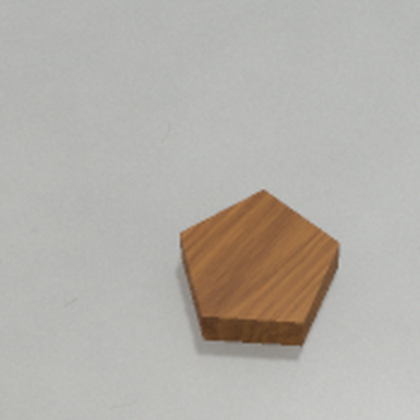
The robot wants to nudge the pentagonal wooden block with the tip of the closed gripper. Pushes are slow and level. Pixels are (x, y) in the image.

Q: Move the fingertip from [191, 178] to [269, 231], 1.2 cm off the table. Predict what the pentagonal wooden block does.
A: It slides, and turns clockwise by about 10° (seen from above).
